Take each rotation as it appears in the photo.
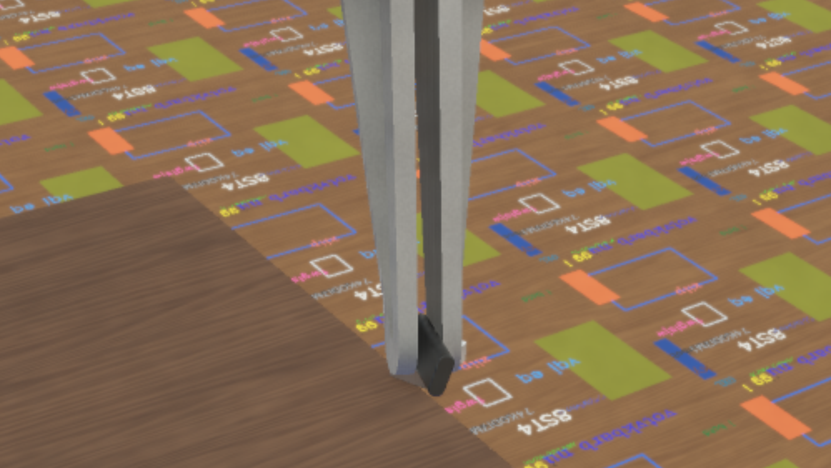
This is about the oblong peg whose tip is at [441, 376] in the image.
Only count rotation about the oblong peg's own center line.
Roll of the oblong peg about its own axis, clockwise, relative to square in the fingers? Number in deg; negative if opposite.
+18
